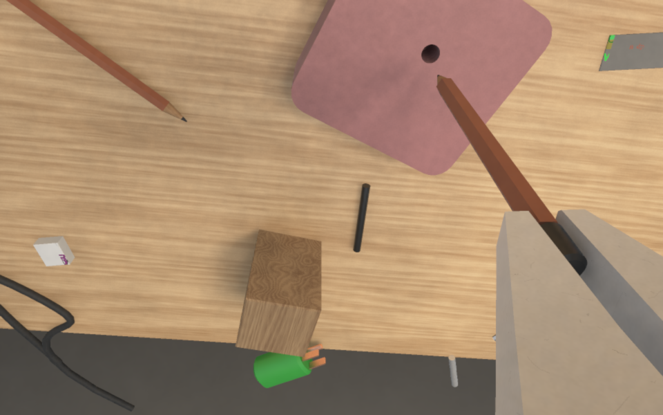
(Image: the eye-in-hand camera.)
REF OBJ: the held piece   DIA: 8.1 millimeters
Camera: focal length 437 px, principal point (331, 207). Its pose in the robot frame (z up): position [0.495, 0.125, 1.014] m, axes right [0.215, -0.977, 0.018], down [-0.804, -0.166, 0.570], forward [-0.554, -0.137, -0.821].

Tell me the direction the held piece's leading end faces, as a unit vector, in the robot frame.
[0.00, 0.00, -1.00]
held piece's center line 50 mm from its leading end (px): (467, 119)
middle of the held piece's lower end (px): (438, 75)
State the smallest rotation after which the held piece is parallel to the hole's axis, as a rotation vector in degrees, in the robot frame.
[0, 0, 0]
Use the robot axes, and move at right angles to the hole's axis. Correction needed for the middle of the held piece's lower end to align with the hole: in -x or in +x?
+x
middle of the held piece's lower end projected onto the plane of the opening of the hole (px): (428, 61)
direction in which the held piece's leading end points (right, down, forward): [-0.02, -0.57, 0.82]
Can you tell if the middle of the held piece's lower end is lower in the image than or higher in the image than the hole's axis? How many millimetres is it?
lower, 3.9 mm
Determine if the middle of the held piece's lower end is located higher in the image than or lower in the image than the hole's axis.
lower
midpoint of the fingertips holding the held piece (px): (537, 225)
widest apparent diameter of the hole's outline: 20 px
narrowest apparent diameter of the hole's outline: 18 px
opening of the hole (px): (430, 53)
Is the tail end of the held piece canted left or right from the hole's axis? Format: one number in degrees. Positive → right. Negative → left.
0
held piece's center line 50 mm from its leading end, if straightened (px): (467, 119)
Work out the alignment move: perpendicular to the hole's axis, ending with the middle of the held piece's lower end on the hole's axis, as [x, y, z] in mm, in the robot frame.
[3.9, 0.4, 0.0]
